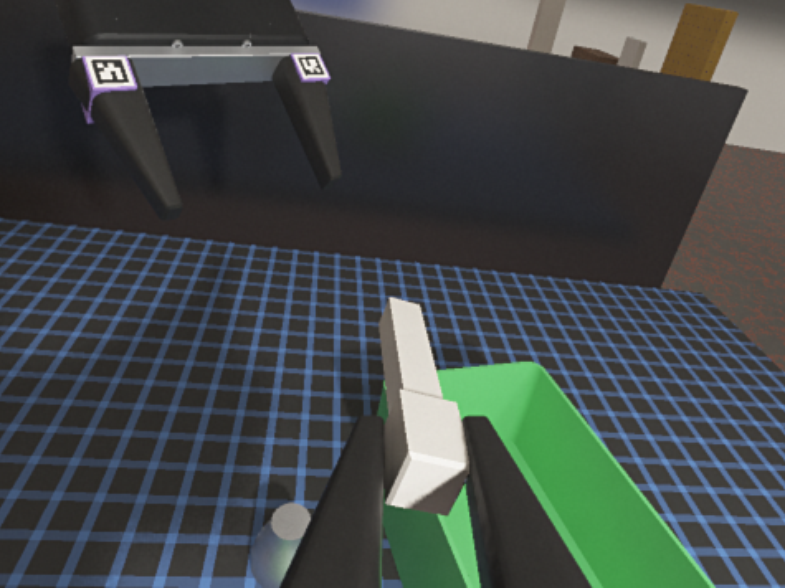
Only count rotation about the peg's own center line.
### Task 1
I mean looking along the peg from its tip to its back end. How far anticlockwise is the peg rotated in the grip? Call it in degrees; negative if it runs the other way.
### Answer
20
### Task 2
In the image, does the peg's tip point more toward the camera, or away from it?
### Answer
Away
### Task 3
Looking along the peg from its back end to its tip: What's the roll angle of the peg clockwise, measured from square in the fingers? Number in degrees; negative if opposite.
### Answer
20
